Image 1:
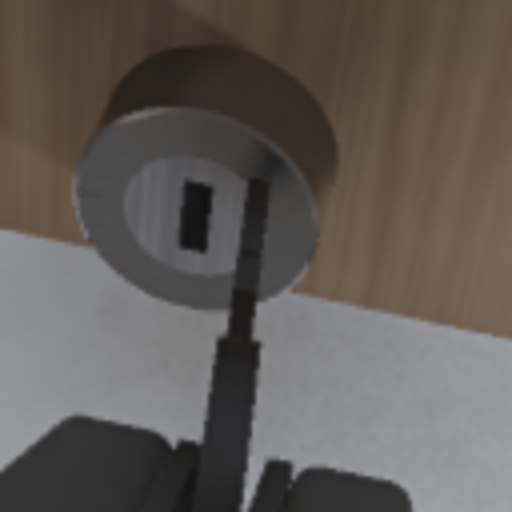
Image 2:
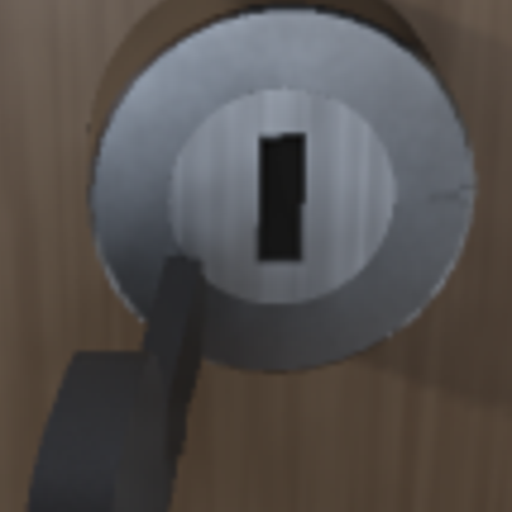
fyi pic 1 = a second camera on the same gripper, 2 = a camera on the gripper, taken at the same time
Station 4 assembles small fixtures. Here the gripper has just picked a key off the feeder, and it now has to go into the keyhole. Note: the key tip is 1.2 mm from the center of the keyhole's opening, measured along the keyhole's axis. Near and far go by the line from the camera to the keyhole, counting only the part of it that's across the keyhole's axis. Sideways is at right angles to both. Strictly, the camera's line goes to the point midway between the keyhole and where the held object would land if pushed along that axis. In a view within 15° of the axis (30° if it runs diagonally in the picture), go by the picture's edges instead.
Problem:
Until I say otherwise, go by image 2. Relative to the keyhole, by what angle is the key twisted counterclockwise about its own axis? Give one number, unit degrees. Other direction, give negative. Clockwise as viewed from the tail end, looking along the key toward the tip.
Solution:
0
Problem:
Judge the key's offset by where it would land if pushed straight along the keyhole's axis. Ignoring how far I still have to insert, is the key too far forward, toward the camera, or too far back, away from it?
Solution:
It's too far back.
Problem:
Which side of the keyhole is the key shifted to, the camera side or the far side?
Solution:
The far side, 4 mm.
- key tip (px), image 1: [258, 189]
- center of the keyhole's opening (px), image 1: [195, 217]
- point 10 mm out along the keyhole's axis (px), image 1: [169, 284]
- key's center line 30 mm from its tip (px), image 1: [228, 423]
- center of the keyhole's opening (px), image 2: [281, 199]
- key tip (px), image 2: [188, 295]
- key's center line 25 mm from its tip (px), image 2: [141, 490]
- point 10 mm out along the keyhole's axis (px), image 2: [295, 257]
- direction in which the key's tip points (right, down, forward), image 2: [0.12, -0.48, 0.87]
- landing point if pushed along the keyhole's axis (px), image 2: [187, 288]
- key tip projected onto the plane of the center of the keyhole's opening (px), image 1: [261, 181]
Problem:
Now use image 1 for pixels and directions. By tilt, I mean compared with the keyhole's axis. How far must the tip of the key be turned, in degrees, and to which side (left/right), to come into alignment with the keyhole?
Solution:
7 degrees, right
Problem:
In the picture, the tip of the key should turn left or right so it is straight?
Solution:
right
